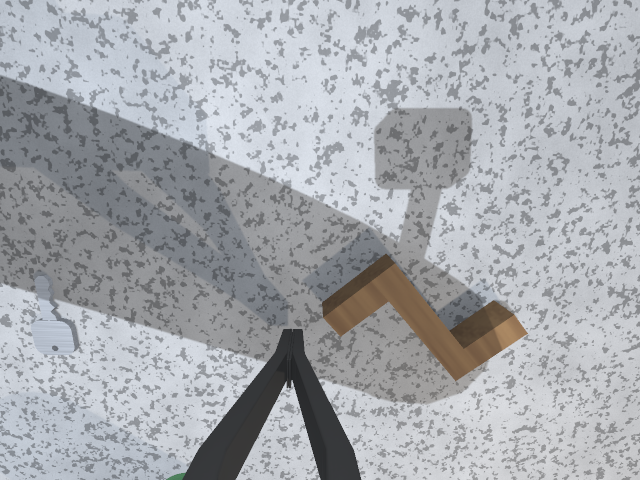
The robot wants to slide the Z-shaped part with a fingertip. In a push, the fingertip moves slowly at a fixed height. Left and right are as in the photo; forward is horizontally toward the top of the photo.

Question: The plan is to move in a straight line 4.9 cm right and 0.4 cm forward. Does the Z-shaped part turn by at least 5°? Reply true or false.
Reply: false
